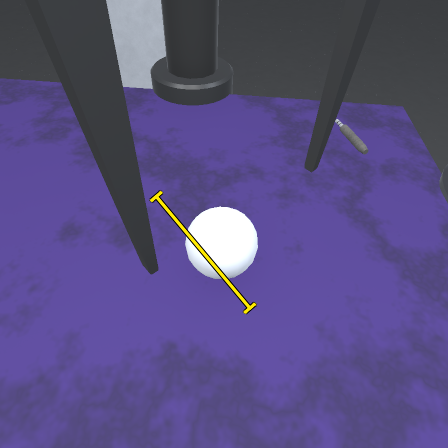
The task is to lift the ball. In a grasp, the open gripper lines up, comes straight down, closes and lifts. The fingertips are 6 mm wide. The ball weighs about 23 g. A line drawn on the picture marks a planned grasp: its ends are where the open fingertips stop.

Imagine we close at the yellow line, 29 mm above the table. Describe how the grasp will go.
It slips out as the fingers close.

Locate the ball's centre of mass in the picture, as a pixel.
[221, 242]
